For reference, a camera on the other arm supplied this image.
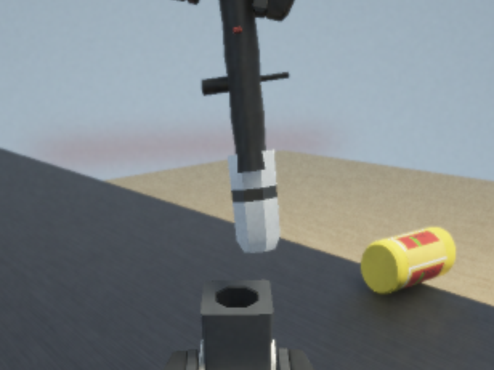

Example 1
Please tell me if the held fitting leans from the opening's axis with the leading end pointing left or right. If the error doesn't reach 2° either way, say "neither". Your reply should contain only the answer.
Right
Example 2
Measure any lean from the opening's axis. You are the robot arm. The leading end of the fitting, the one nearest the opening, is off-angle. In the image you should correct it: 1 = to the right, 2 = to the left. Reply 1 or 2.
2
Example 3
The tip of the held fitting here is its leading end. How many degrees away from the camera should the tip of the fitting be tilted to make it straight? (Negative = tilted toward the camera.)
13°
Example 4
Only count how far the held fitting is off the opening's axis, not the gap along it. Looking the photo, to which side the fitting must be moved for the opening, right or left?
Left
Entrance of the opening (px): (236, 296)
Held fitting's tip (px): (259, 249)
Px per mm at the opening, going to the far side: 2.3
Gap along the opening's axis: 0.0102 m
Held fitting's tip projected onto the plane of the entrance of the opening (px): (258, 294)
